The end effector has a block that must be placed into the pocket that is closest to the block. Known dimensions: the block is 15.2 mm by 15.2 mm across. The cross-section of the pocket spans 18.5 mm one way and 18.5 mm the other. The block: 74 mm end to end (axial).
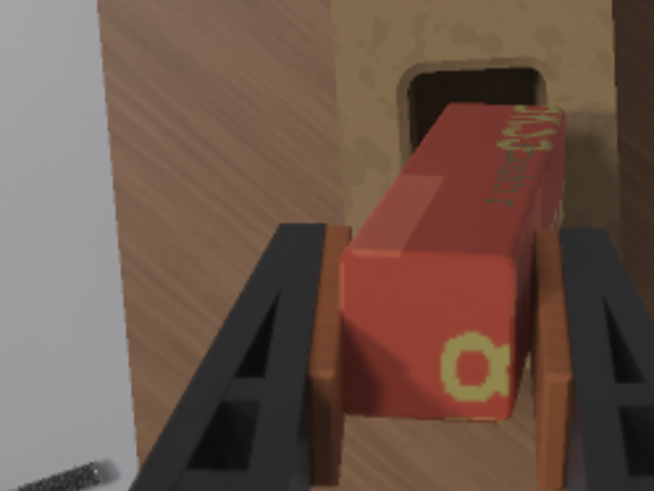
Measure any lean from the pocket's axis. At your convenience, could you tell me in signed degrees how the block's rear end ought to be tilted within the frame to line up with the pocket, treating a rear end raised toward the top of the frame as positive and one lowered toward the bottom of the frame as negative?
+5°

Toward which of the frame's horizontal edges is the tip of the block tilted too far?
Toward the top edge

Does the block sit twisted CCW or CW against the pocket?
It sits twisted 4° CW.

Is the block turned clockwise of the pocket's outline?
Yes.

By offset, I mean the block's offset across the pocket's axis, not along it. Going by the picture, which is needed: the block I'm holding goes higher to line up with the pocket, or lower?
higher

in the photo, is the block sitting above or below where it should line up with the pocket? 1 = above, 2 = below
2

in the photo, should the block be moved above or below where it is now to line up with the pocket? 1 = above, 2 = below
1

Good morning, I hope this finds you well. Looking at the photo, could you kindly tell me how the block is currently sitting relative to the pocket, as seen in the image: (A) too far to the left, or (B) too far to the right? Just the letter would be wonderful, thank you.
B

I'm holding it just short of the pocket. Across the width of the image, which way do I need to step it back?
To the left.

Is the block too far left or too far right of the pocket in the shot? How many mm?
Right, 3 mm

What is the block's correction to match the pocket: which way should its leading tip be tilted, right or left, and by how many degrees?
Left, 7 degrees

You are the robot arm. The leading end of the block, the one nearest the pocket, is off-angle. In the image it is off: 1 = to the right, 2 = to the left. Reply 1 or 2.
1
